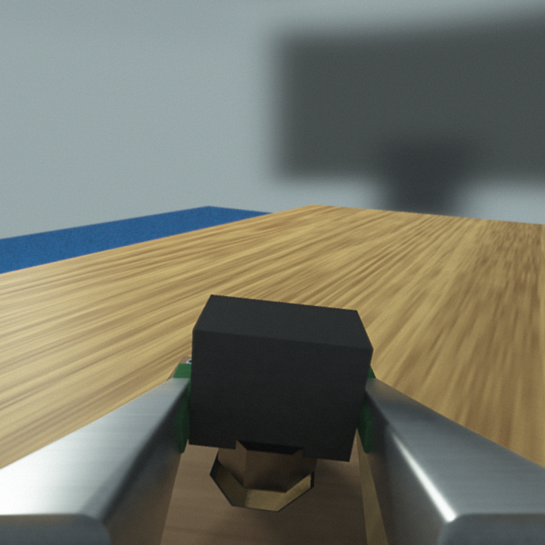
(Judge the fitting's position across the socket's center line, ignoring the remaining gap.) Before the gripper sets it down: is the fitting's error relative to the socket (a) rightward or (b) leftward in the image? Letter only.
a
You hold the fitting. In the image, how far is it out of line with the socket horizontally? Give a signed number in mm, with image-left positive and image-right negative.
-0.9 mm
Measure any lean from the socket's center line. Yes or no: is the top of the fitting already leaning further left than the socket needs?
no
